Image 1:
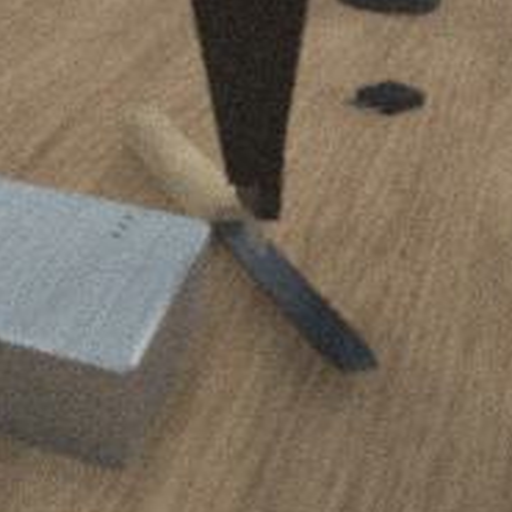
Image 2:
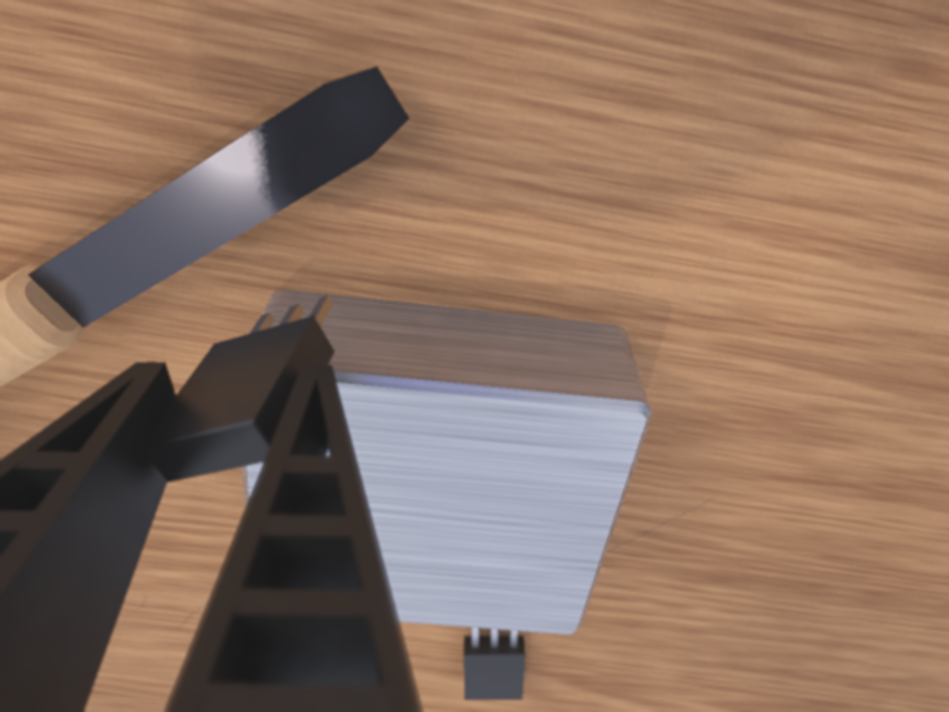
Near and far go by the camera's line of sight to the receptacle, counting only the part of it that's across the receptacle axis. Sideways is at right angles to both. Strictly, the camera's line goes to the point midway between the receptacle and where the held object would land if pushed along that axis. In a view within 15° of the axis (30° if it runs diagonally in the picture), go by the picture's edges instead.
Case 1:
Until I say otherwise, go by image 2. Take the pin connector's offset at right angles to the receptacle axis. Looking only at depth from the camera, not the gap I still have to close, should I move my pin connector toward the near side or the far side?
Toward the far side.
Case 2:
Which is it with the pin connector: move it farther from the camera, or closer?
Move it farther from the camera, 31.5 mm.
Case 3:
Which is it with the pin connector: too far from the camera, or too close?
Too close to the camera, 31.5 mm.
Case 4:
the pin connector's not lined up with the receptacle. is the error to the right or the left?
to the left
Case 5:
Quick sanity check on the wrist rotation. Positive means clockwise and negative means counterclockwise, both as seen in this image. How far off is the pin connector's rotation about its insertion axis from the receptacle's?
-28°
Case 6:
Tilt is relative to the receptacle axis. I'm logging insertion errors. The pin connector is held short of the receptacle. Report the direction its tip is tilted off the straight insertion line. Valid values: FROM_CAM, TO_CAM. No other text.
TO_CAM
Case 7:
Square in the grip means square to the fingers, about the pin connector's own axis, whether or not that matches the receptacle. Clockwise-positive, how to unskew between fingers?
+22°
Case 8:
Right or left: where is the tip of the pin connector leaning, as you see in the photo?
right
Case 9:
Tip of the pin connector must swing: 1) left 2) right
1
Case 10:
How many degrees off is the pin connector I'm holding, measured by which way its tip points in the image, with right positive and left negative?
7°
